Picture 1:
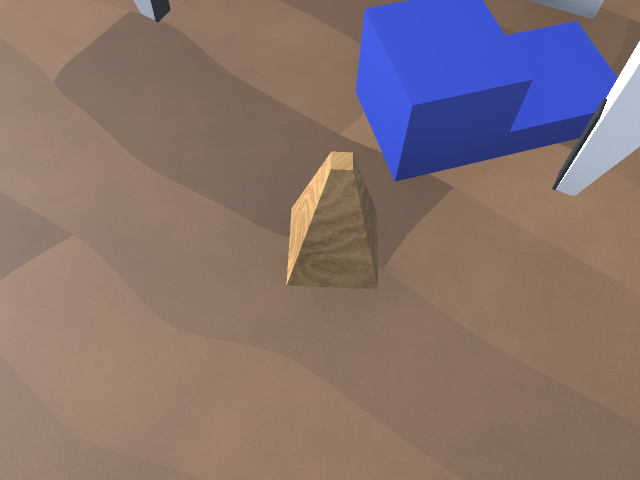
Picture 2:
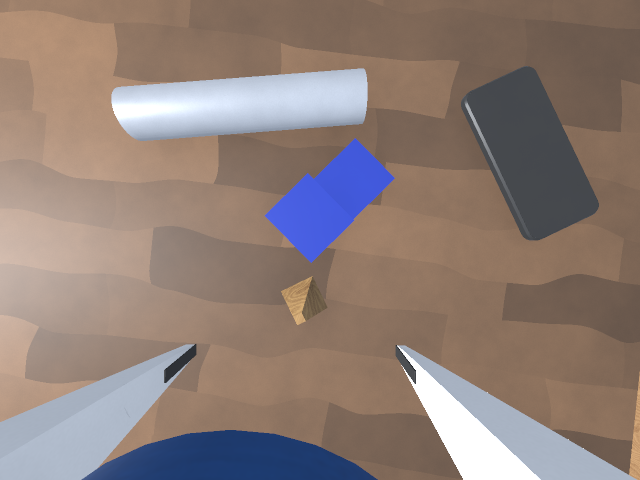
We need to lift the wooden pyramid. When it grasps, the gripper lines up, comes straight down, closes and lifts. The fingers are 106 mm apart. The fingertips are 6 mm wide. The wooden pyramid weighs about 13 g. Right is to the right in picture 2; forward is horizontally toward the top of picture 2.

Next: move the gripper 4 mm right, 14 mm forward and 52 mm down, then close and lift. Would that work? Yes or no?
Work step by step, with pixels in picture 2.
Open fingertips: (238, 298) and (377, 299)
Their height above the table: 34 mm
Way in: clear.
The fingers overlap it by 11 mm from their tips.
They meet a corner or a slope.
That's too steep for friction to hold.
Answer: No
